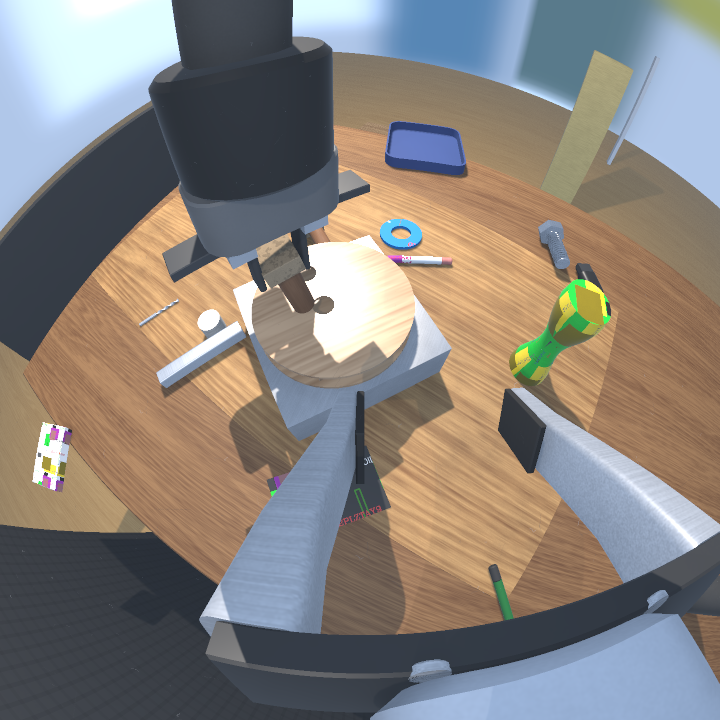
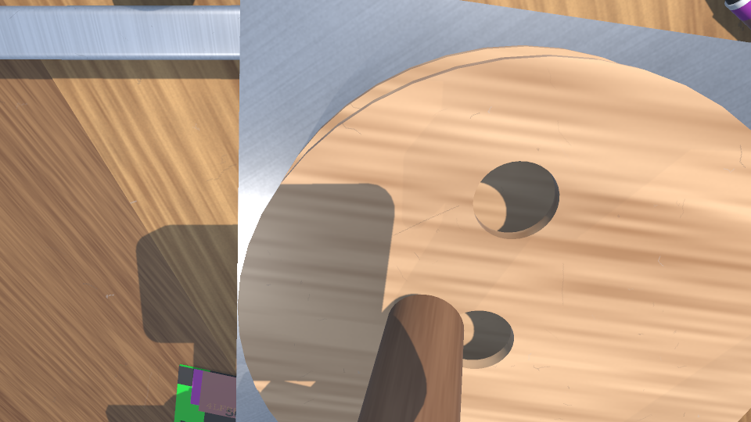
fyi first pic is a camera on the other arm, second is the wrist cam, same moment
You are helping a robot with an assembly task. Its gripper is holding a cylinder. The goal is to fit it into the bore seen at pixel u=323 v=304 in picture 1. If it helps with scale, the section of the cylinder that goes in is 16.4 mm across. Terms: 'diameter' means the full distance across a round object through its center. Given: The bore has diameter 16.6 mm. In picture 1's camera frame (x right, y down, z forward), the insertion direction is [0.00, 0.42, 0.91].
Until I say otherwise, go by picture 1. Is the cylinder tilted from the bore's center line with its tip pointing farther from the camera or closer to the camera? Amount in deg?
2° farther
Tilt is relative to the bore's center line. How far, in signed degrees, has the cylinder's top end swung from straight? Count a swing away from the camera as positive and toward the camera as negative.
-2°
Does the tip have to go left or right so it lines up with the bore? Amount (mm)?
14 mm right
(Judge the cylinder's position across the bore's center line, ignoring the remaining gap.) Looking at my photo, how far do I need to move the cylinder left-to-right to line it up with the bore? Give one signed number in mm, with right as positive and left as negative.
+14 mm
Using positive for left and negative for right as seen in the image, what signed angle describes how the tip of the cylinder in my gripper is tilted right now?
-9°
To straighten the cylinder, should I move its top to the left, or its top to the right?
Top to the right
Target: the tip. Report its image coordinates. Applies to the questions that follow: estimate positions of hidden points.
(304, 304)
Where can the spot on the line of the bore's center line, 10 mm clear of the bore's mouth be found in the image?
(322, 297)
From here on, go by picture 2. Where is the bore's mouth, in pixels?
(476, 340)
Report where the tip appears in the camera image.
(425, 323)
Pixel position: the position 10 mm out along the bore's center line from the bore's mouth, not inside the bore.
(484, 372)
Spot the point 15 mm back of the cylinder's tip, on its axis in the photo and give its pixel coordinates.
(417, 372)
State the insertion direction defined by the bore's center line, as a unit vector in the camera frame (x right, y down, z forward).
[0.04, -0.42, 0.91]
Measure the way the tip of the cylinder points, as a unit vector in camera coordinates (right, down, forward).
[0.20, -0.39, 0.90]
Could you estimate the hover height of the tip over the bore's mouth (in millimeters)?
3
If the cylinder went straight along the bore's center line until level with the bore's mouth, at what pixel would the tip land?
(424, 315)
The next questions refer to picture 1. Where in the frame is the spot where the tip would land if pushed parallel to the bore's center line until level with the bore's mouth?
(304, 306)
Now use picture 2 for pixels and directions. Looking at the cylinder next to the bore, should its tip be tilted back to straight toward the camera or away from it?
Its tip should be tilted back toward the camera.
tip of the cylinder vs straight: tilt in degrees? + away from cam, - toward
+3°
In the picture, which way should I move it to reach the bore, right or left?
right
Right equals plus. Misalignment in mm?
-10 mm
